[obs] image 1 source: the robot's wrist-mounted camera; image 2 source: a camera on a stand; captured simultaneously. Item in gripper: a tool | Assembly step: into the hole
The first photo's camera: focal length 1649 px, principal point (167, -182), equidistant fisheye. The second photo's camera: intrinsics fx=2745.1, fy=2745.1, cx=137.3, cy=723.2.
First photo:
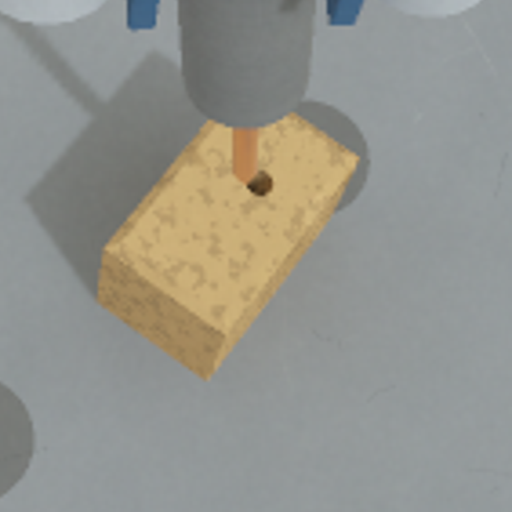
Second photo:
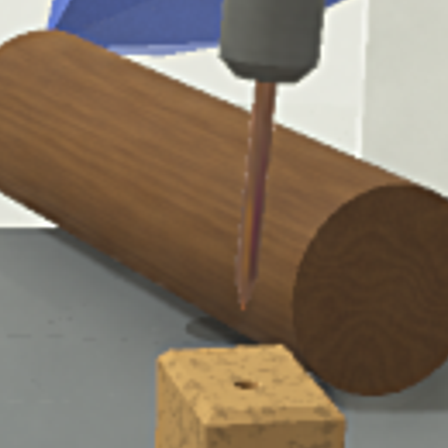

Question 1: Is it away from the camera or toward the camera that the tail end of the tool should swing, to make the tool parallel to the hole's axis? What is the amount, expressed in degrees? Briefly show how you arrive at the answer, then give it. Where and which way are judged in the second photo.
Lower end at (243, 309)
30 mm back along its center line: (271, 34)
If it were straight, that would be at (251, 37)
The difference has a component of 4.9 px away from the camera
At about 1.73 px/mm, that's 4.9 / 1.73 = 2.8 mm
Its tail end leans asin(2.8 / 30) = 5° that way, so its lower end points toward the camera
=> Toward, 5 degrees
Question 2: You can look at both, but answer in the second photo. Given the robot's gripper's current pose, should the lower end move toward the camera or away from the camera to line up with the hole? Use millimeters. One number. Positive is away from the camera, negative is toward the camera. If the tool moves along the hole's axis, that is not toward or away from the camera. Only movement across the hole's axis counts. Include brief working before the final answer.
The second photo: lower end at (243, 309), hole at (246, 385)
The first photo: lower end at (244, 183), hole at (259, 183)
Let g be the gap along the axis, d the offset away from the second photo's camera, and s the offset to the right in the second photo
s ≈ -0.7 mm
In the second photo it looks 8.4 mm out along the axis: 0.95 g + 0.3 d = 8.4
In the first photo it looks -0.5 mm out along the axis: 0.39 g - 0.79 d + 0.47 s = -0.5
Solving: g = 7.6 mm, d = 4.0 mm
=> -4.0
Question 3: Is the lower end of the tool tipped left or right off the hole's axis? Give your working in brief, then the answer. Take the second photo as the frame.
Lower end at (243, 309)
30 mm back along its center line: (271, 34)
If it were straight, that would be at (251, 37)
The difference has a component of 19.5 px right
At about 9.3 px/mm, that's 19.5 / 9.3 = 2.1 mm
Its tail end leans asin(2.1 / 30) = 4° that way, so its lower end points left
=> Left
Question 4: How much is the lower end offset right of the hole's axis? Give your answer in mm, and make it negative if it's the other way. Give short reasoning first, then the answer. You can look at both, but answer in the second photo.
Lower end at (243, 309), hole at (246, 385)
Gap along the axis ≈ 7.6 mm
Pushed straight in, it lands at (241, 374)
Its miss has a component of 6.1 px left
Scale that way ≈ 8.92 px/mm
Offset = 6.1 / 8.92 = 0.7 mm
=> -0.7
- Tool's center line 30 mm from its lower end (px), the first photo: (246, 57)
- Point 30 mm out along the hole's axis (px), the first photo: (302, 62)
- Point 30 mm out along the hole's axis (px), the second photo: (255, 115)
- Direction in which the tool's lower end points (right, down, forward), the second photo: [-0.09, 0.94, 0.33]
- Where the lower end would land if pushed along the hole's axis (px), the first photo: (236, 209)
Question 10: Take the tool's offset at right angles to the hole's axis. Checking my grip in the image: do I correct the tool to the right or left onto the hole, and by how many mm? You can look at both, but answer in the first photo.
Right, 1.5 mm
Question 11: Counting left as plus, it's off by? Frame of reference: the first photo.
1.5 mm
